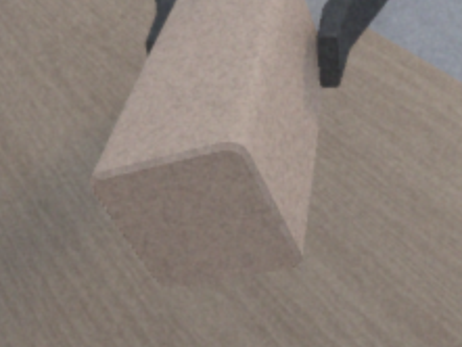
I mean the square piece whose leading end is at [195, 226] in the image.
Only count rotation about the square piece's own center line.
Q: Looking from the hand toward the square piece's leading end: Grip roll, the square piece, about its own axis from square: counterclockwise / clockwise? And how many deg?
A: 16° clockwise
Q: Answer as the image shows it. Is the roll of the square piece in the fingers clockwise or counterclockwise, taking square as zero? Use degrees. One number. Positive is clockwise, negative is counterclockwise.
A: -16
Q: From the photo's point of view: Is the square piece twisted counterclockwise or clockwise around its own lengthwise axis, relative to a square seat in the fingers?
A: counterclockwise
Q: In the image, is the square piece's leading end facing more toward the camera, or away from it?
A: toward
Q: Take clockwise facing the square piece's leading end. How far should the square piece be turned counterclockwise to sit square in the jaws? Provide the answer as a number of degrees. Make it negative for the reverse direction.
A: -16
